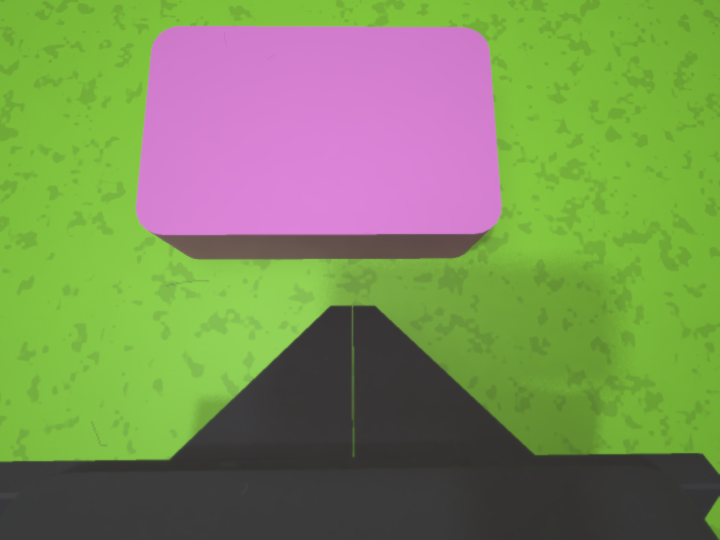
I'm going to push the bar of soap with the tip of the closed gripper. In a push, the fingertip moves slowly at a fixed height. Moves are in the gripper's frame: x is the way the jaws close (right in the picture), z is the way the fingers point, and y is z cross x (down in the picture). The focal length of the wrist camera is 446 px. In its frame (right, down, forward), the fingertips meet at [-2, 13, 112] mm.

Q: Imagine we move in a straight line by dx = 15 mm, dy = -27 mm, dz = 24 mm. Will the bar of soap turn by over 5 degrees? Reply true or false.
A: true

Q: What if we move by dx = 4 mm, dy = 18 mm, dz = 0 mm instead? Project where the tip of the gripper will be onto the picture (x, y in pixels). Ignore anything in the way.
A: [367, 376]

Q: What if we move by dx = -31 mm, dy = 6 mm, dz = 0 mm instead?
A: [233, 342]

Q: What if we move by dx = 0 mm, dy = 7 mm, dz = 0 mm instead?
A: [352, 345]
